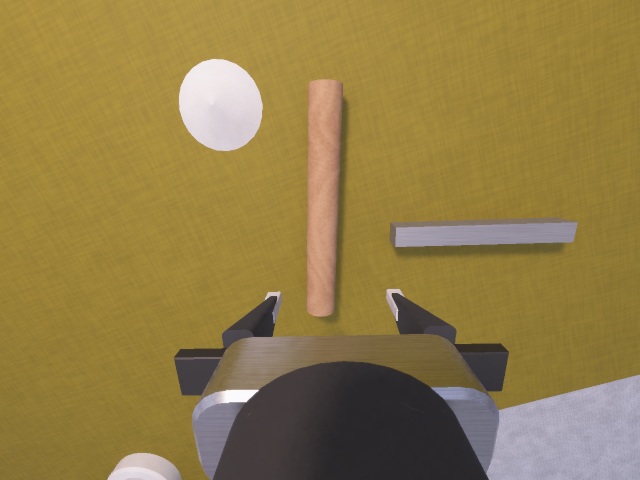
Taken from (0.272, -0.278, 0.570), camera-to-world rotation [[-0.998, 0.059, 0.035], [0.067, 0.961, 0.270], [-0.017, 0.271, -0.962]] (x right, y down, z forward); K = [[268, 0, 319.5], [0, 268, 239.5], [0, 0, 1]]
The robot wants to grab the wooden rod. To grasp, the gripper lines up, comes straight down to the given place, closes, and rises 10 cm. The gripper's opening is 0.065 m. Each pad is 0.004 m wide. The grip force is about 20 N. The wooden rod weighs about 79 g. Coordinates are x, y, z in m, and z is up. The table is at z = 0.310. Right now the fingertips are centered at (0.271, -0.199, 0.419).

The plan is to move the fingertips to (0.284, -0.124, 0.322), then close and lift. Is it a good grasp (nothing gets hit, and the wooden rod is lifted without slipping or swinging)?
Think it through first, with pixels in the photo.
Open fingertips: (292, 318) and (353, 317)
Their height above the table: 0.012 m
Way in: clear.
Between the pads: nothing. They close 0.009 m to the side of it.
Answer: No.

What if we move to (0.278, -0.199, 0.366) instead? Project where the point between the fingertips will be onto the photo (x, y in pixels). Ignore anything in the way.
(324, 266)

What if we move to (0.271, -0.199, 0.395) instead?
(332, 279)
